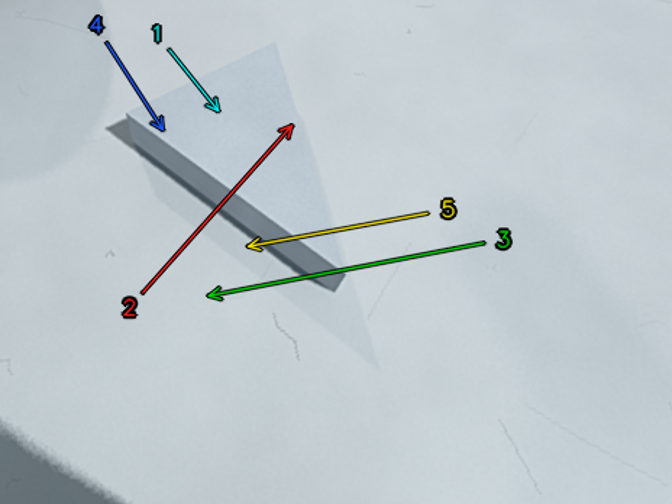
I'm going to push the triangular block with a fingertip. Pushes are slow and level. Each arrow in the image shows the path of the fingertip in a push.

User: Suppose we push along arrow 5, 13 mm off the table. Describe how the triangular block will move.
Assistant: It slides, and turns clockwise by about 40° (seen from above).

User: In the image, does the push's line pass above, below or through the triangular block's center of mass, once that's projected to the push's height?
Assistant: Below it

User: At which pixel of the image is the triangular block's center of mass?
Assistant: [244, 148]
